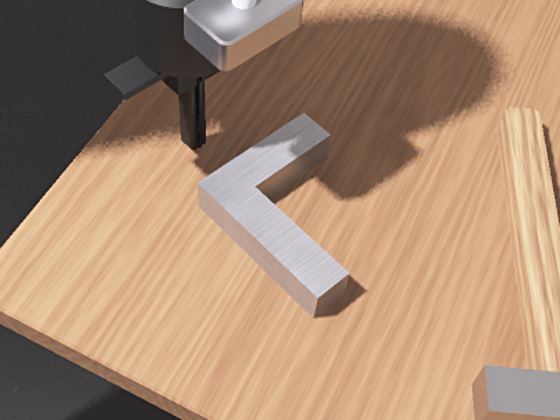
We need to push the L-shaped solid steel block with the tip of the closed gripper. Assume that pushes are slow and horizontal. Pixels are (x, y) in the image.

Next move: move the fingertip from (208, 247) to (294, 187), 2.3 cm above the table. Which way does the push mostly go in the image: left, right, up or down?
right

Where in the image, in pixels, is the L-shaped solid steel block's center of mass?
(273, 207)

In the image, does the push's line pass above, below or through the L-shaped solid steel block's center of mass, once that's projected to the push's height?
Through it

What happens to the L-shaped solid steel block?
It slides along with almost no turn.
